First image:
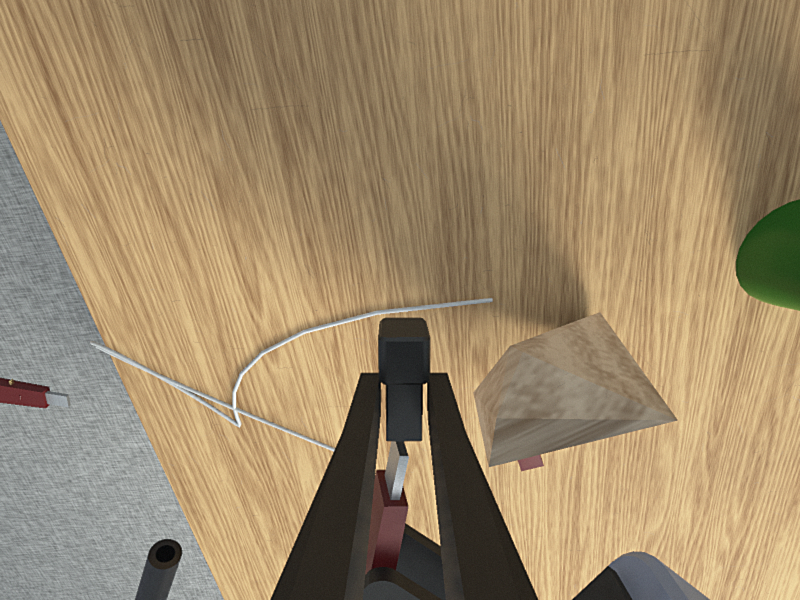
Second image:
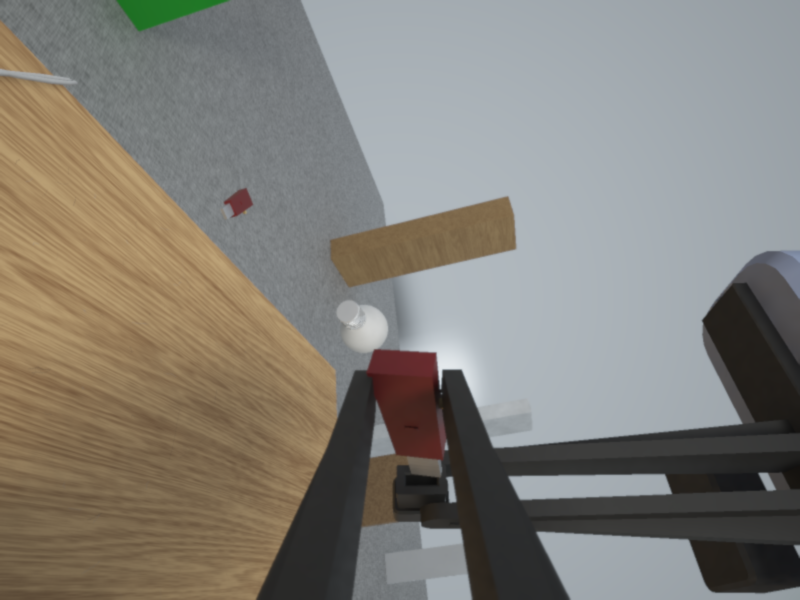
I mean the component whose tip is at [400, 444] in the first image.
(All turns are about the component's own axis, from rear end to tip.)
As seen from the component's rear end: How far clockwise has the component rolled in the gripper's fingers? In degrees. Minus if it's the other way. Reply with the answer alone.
12
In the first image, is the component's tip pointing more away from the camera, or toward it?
toward
